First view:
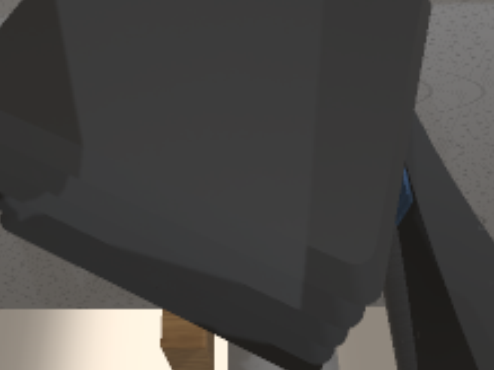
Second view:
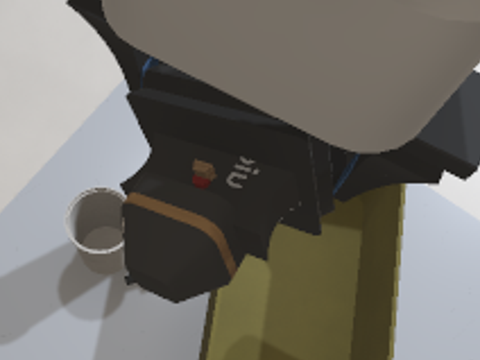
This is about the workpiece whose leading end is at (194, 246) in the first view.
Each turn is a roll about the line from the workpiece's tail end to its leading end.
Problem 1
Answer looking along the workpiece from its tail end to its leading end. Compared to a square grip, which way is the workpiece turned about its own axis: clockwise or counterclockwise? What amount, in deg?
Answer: 22° clockwise
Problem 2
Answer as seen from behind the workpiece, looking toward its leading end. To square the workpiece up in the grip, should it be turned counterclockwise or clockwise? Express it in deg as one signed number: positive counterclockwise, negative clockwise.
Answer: 22
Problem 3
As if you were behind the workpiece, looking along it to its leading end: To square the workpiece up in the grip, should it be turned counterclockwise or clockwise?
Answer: Counterclockwise
